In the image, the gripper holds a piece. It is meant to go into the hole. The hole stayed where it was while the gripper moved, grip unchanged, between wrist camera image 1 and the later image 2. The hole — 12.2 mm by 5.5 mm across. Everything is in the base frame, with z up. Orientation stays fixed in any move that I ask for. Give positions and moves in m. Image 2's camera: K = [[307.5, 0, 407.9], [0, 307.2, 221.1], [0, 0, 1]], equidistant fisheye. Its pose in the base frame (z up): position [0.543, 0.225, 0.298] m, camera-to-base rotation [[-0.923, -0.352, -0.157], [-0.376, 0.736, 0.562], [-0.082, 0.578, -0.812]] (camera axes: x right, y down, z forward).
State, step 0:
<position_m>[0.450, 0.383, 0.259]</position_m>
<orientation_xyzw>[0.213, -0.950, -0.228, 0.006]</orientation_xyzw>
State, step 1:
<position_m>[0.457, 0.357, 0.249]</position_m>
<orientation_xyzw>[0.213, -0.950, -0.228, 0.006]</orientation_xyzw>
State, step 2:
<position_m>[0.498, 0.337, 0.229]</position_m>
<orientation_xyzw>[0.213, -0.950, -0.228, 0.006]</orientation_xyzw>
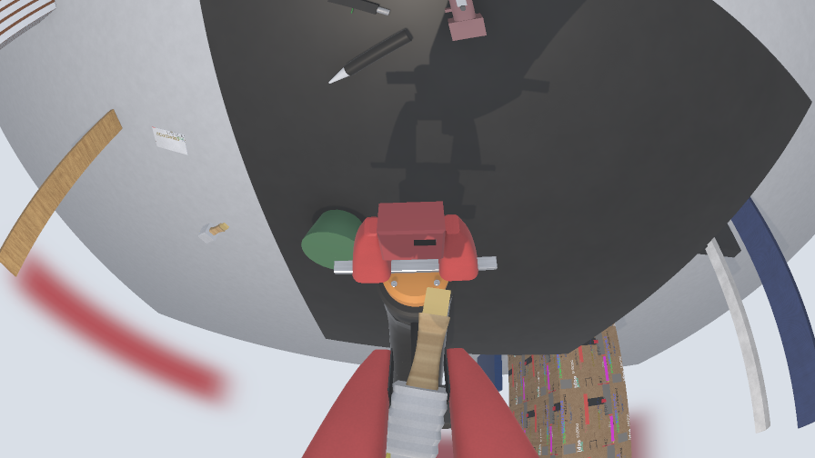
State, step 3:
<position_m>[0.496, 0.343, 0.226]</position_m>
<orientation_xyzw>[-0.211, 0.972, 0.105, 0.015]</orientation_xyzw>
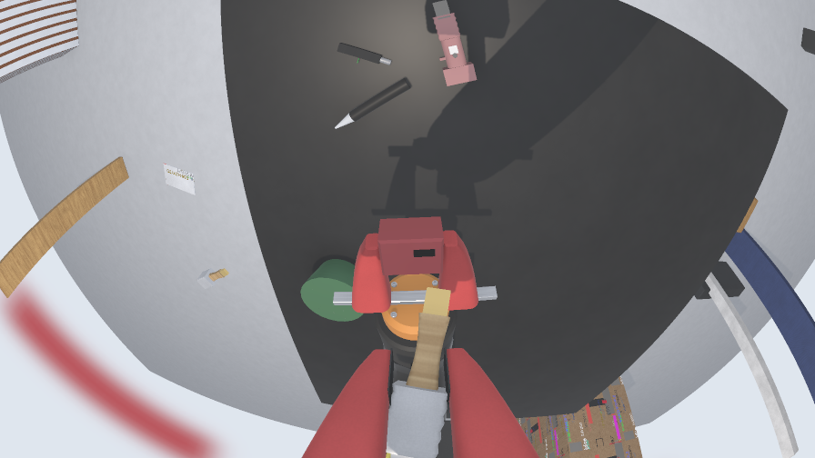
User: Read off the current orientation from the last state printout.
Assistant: [-0.211, 0.972, 0.105, 0.015]
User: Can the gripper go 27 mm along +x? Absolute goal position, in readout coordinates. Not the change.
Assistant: [0.523, 0.343, 0.226]
